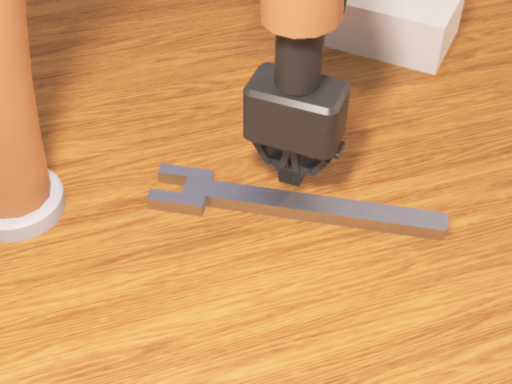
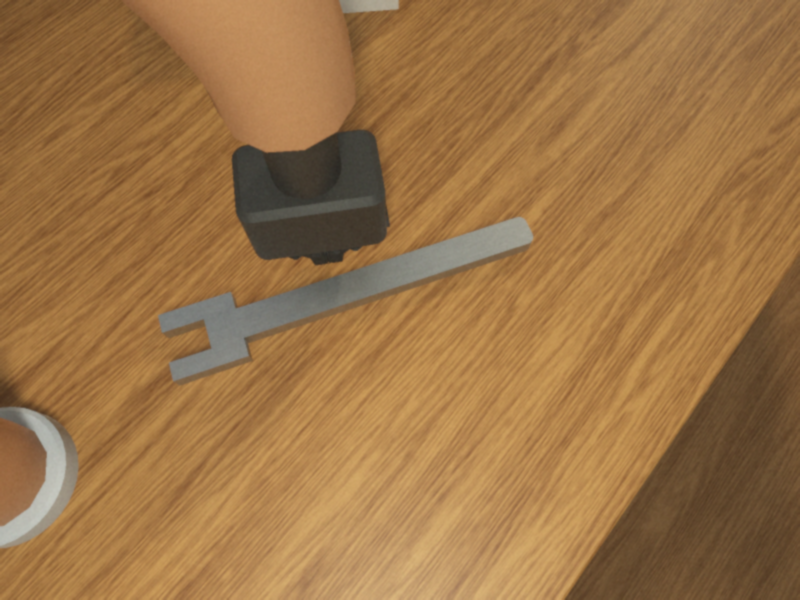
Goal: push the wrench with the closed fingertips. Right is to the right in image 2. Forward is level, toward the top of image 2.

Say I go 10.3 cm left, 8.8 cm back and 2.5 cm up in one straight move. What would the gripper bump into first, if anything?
Nothing
